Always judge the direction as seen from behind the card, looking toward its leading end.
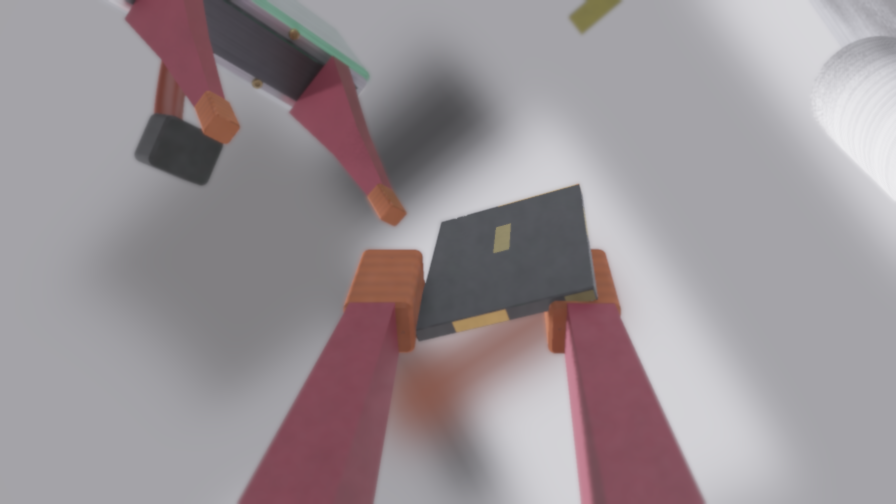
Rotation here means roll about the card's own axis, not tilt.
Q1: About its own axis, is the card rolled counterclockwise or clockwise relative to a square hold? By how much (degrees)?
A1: Counterclockwise, 18°
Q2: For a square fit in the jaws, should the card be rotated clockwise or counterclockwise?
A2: Clockwise
